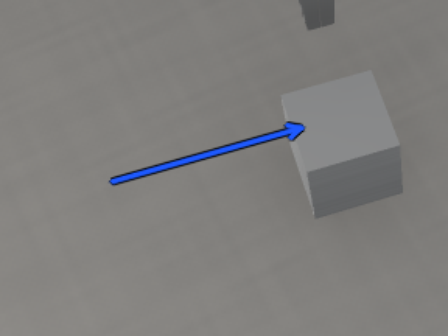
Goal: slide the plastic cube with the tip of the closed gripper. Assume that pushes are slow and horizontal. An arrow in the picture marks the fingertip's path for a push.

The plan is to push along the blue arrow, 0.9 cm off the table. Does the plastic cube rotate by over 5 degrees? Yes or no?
Yes
